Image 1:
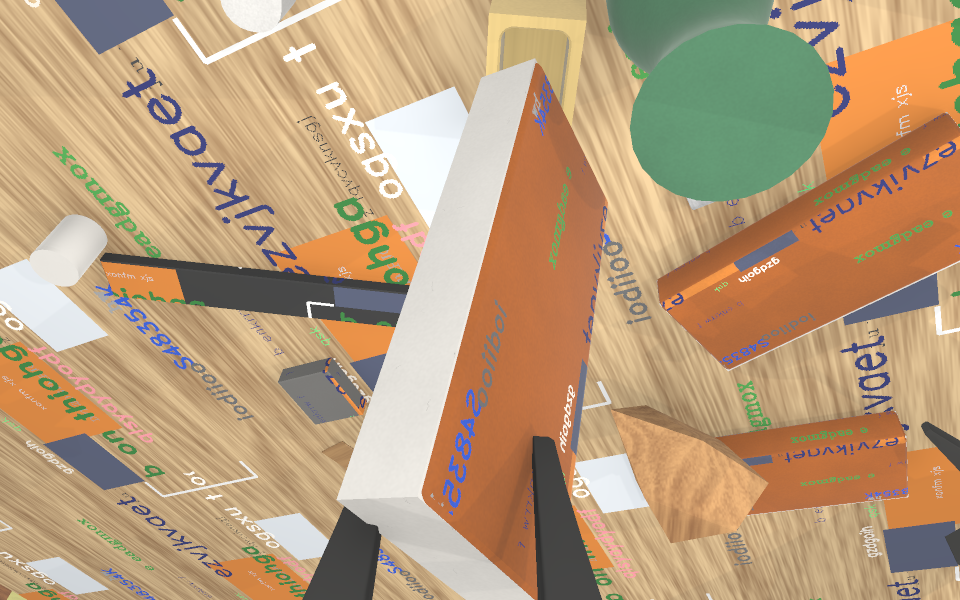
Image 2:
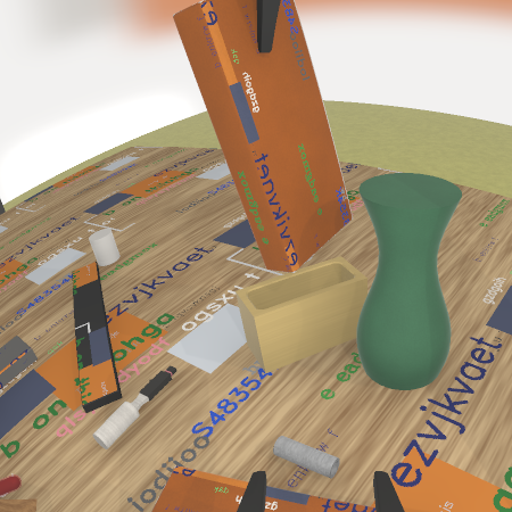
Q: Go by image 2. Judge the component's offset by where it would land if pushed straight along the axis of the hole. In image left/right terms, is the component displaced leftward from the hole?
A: No
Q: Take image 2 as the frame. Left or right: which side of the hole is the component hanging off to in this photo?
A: right
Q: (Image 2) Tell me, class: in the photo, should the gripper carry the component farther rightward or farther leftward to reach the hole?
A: It should carry it farther leftward.
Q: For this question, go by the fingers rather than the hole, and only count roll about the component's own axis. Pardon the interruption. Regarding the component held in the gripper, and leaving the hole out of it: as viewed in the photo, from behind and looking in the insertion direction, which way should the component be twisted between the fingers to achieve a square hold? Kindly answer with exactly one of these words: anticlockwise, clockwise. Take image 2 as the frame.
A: clockwise
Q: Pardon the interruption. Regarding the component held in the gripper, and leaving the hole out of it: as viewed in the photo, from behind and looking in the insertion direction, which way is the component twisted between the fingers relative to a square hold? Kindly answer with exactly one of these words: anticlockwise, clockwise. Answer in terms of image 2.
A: anticlockwise
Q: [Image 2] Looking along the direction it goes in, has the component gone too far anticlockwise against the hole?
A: Yes
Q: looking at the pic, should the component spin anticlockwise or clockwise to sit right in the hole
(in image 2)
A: clockwise
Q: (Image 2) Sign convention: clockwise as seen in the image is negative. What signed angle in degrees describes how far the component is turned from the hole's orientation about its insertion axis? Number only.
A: 29.2
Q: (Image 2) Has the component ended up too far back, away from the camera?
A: No
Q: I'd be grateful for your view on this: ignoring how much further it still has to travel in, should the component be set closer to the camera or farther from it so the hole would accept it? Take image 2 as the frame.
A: farther
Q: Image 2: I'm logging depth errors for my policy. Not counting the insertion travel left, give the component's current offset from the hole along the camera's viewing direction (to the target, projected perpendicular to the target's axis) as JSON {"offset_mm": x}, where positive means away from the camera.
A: {"offset_mm": -4.3}
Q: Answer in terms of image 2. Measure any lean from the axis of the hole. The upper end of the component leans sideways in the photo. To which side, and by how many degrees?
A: Left, 10.1°
